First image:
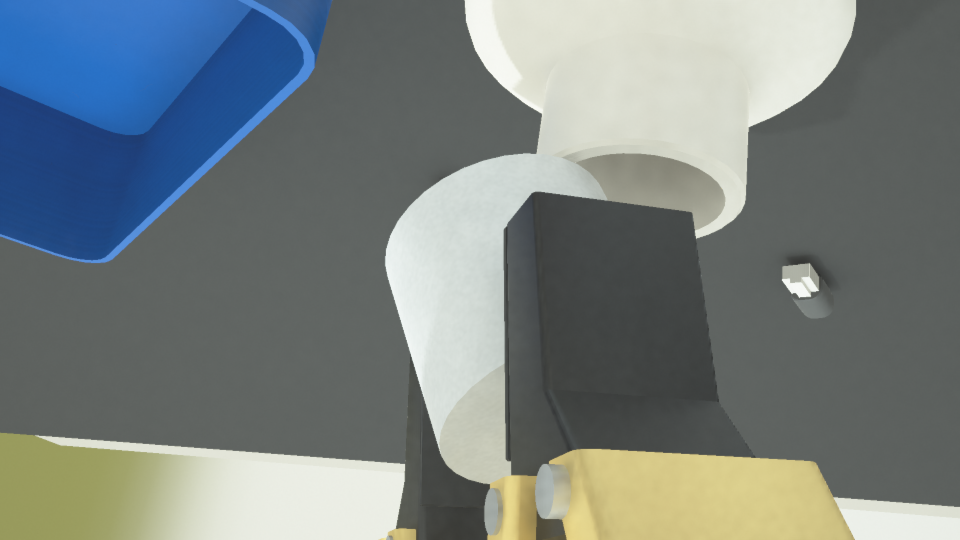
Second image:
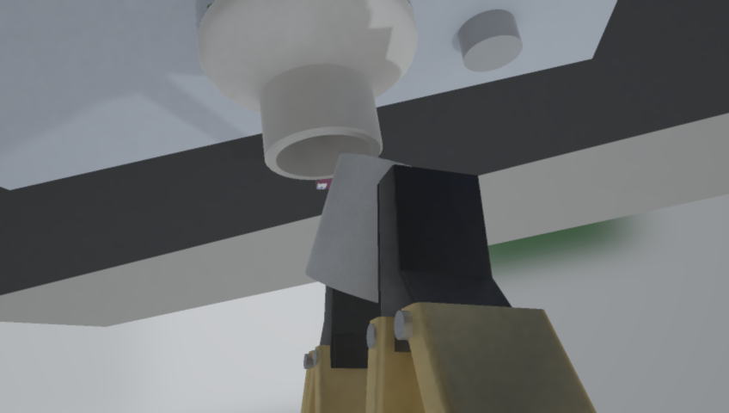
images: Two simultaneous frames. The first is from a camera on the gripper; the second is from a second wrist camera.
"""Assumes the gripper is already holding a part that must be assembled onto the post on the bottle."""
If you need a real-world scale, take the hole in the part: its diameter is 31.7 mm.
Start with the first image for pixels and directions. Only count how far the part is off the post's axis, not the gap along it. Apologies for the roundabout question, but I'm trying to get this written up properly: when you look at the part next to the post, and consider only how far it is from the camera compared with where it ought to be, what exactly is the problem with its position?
It's too far from the camera
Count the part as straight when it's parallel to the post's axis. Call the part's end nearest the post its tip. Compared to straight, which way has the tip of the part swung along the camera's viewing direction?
Away from the camera
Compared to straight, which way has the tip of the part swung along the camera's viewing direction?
Away from the camera
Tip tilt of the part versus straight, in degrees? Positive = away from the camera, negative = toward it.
+17°
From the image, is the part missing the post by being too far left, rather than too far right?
Yes
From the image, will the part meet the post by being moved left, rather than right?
No
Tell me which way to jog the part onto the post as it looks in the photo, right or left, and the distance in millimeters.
Right, 20 millimeters
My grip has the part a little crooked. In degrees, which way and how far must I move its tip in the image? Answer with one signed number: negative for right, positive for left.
-25°
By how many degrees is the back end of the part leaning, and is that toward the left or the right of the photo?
25°, toward the right.
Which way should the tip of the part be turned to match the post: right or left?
Right
